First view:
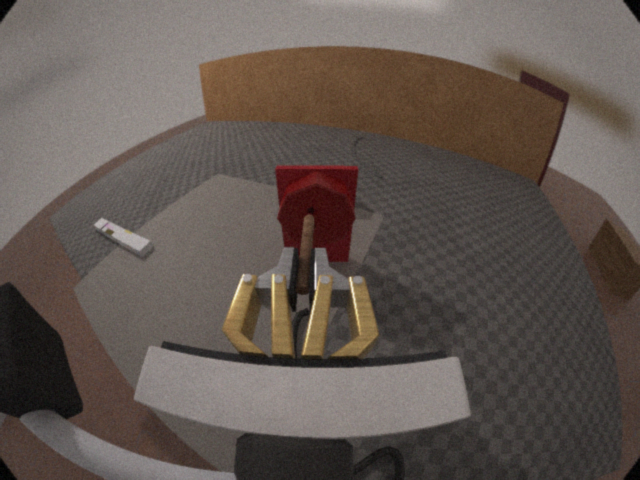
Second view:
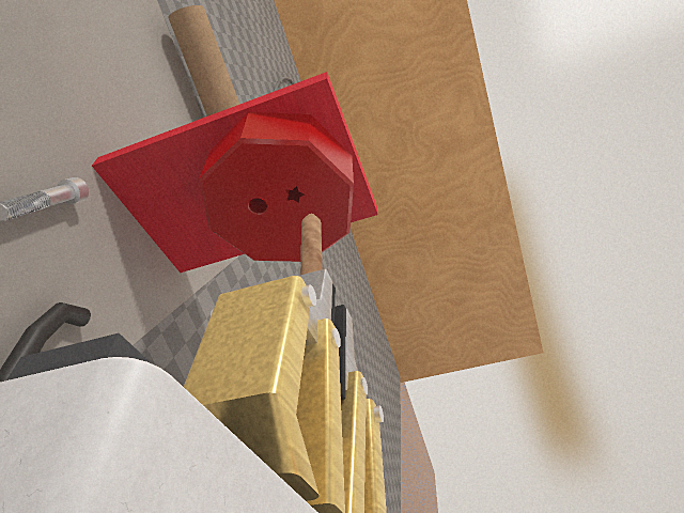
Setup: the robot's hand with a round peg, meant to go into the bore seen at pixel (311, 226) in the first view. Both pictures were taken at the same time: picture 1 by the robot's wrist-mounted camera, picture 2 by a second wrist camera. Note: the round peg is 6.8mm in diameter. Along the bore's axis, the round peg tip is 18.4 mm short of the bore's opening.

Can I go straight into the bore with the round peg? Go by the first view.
Not yet. Tilt the round peg's rear end 2° away from the camera, pivoting on its tip. Move the round peg 0.0020 m right and 0.0237 m away from the camera. Then push it straight in.
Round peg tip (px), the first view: (309, 216)
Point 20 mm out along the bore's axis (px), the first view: (310, 243)
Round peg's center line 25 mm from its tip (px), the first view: (307, 238)
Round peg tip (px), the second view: (311, 216)
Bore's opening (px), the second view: (257, 206)
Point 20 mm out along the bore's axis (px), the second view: (251, 238)
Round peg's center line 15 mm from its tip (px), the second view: (311, 242)
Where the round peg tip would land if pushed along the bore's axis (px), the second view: (312, 188)
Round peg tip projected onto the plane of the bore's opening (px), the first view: (310, 201)
